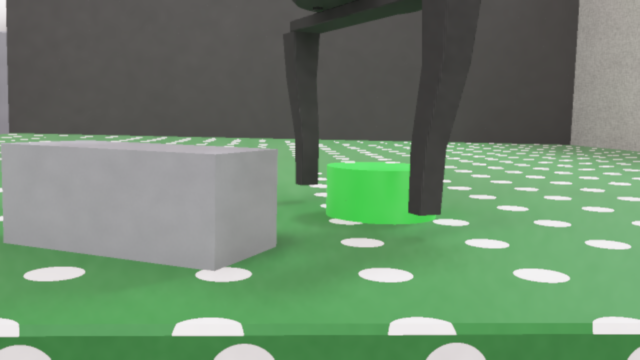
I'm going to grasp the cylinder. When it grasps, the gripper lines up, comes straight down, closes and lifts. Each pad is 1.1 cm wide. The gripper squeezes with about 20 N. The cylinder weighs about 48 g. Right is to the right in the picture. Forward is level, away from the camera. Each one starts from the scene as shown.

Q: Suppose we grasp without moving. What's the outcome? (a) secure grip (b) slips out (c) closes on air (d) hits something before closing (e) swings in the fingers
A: a

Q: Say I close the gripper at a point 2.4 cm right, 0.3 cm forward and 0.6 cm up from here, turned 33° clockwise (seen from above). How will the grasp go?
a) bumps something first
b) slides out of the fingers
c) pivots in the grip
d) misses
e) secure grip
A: e

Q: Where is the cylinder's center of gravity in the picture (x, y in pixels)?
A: [380, 190]

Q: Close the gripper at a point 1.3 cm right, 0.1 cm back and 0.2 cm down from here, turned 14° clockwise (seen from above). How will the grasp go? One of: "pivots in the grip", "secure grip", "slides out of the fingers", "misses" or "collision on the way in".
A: secure grip

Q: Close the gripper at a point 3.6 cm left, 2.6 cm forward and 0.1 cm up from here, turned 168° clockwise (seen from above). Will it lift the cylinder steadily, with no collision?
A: No.

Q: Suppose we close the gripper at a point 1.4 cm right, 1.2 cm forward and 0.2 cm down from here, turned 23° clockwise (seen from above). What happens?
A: It's held firmly, and lifts cleanly.

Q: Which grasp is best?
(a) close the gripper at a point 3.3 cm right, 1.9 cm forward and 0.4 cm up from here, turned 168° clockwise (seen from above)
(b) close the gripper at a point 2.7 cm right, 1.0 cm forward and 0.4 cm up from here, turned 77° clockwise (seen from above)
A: (b)

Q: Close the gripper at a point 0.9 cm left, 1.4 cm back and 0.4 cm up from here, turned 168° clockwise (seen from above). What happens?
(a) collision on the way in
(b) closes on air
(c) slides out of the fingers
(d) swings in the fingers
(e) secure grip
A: c

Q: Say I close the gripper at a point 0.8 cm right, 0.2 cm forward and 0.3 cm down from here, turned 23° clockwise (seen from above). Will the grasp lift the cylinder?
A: Yes.
